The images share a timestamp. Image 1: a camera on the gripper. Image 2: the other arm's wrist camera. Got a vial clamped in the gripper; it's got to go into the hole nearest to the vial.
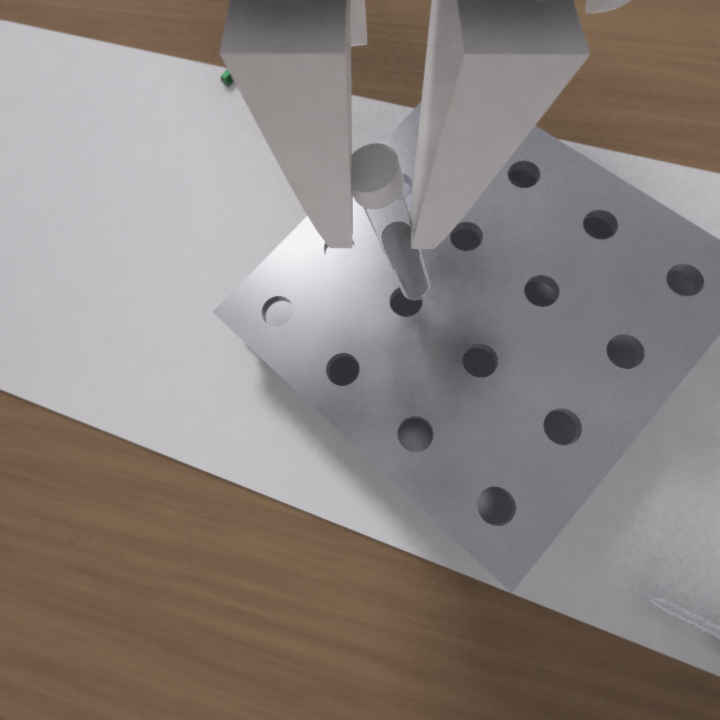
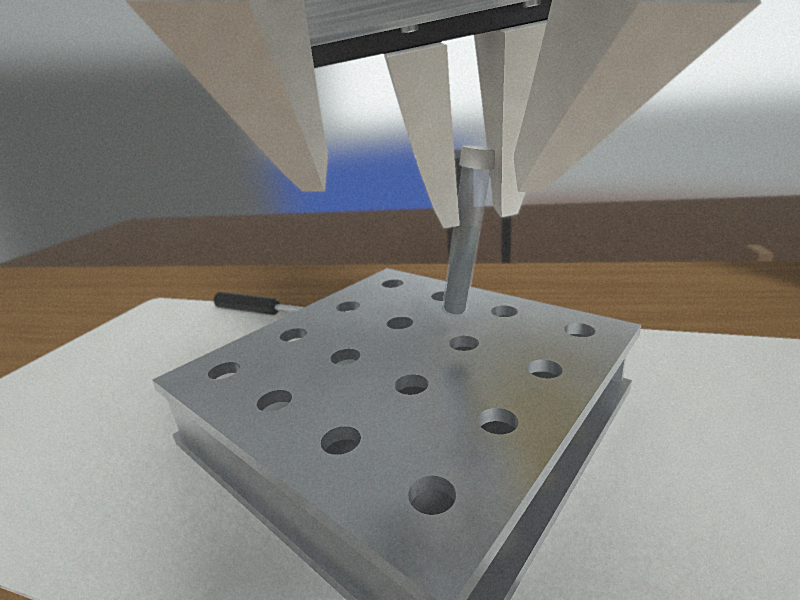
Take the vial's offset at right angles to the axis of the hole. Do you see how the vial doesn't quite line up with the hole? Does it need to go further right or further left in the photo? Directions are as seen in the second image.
It needs to go further right.
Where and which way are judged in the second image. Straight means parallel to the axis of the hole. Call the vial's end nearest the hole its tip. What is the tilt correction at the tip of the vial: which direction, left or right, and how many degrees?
Right, 10°
